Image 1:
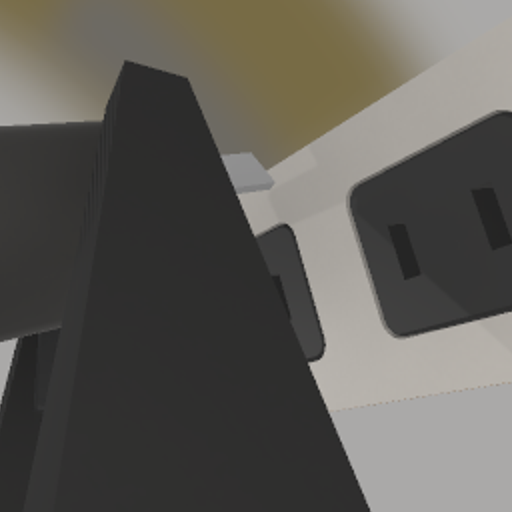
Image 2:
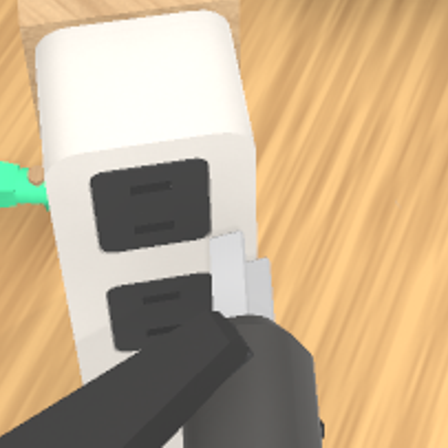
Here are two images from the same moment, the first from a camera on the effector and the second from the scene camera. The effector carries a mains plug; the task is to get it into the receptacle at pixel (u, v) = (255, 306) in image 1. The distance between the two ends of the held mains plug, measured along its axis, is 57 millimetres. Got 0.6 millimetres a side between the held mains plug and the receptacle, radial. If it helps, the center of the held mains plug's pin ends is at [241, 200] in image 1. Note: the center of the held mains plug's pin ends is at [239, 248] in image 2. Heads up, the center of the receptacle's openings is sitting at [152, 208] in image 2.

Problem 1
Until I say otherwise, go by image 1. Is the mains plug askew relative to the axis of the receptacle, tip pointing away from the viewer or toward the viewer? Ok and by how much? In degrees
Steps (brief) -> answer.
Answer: Tip at [241, 200]
30 mm back along its center line: [81, 224]
If it were straight, that would be at [64, 212]
The difference has a component of 12.7 px toward the viewer
At about 3.34 px/mm, that's 12.7 / 3.34 = 3.8 mm
Its tail end leans asin(3.8 / 30) = 7° that way, so its tip points away from the viewer
Answer: away, 7°

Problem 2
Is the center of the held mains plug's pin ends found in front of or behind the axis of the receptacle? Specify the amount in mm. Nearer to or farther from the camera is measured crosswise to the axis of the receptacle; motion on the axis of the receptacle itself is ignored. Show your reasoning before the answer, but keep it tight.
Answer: Image 1: tip at [241, 200], receptacle at [255, 306]
Image 2: tip at [239, 248], receptacle at [152, 208]
Let g be the gap along the axis, d the offset away from image 1's camera, and s the offset downward in image 1
s ≈ -17.0 mm
In image 1 it looks -0.7 mm out along the axis: 0.78 g + 0.63 d + 0.06 s = -0.7
In image 2 it looks 9.9 mm out along the axis: 0.83 g - 0.54 d - 0.14 s = 9.9
Solving: g = 5.2 mm, d = -5.9 mm
Answer: in front, 5.9 mm

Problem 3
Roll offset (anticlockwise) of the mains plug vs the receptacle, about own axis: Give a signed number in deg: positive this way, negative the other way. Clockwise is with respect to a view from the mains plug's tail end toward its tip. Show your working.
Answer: Across its tip, its midline runs from [229, 185] to [252, 215]
Matched to the receptacle, that would run from [234, 181] to [247, 219]
So it's rolled about 23° anticlockwise
Answer: +23

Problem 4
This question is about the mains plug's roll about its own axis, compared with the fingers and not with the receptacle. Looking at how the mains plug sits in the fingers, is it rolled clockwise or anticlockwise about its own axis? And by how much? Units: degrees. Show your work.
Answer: Across its tip, its midline runs from [229, 185] to [252, 215]
Square in the fingers, that would run from [229, 185] to [252, 215]
So it's rolled about 0°
Answer: 0°

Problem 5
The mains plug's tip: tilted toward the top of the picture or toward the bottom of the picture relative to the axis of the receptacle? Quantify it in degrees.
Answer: up, 4°

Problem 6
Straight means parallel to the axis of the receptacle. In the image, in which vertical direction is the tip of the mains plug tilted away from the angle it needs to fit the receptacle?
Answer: Up
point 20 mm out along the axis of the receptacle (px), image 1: [151, 322]
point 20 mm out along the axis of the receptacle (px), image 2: [166, 304]
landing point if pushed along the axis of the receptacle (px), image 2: [235, 225]
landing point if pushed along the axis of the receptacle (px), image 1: [267, 198]

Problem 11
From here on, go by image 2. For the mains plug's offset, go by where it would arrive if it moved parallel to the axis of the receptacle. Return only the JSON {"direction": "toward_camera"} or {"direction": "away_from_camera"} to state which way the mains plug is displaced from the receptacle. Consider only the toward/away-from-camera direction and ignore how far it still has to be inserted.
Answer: {"direction": "away_from_camera"}

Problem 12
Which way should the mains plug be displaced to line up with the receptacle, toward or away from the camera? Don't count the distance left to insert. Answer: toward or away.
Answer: toward
